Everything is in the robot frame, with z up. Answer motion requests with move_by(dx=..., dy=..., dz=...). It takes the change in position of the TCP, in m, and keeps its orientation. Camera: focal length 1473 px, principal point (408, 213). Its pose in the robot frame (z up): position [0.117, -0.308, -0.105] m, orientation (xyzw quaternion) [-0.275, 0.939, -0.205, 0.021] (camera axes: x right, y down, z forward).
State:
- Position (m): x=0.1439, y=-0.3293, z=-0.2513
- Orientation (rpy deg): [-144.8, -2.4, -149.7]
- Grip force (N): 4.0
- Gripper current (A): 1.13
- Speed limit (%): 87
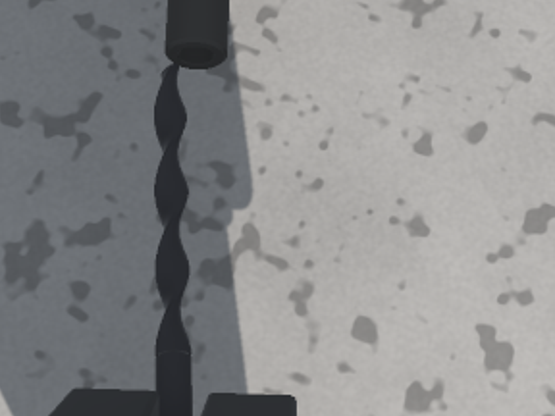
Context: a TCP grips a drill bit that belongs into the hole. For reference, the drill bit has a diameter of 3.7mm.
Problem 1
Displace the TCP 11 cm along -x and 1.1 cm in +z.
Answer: move_by(dx=-0.1100, dy=0.0000, dz=0.0110)
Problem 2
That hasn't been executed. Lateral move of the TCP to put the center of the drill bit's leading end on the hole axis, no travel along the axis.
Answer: move_by(dx=-0.0024, dy=-0.0015, dz=0.0004)
